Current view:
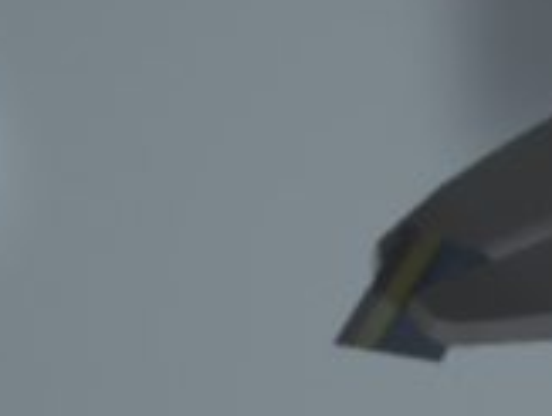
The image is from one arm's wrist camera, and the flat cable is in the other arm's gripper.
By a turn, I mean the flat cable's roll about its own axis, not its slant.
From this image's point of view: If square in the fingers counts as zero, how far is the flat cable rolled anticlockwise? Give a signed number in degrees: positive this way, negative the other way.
9
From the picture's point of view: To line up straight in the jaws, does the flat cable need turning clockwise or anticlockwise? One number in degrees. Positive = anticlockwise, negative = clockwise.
-9
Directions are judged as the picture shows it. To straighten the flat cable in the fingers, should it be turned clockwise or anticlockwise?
clockwise
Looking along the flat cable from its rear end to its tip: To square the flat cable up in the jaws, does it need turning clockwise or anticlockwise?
anticlockwise
